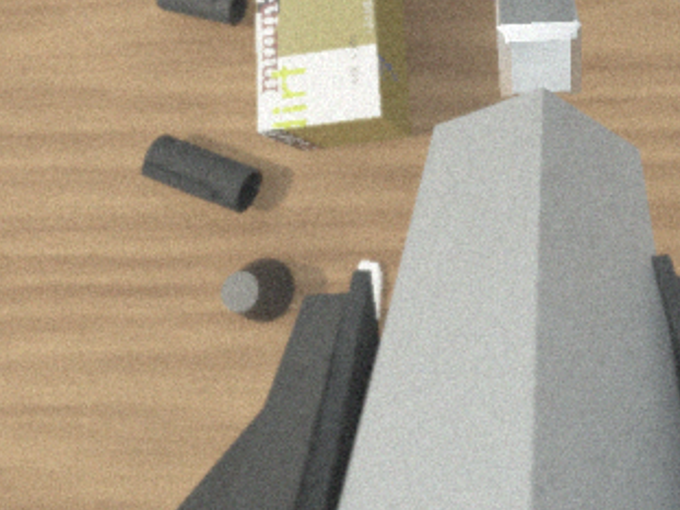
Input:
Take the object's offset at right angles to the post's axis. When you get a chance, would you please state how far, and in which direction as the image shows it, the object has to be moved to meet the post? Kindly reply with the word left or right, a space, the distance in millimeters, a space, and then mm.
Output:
right 3.3 mm

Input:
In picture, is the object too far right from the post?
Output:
No

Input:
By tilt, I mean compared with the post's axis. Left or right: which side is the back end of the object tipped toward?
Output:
Left

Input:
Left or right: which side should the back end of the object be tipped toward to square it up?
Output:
Right

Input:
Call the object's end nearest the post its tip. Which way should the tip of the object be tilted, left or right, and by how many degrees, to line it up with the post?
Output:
Left, 5 degrees

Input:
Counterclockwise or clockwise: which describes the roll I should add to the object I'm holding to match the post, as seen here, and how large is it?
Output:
Clockwise, 22°.

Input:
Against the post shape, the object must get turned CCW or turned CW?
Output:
CW
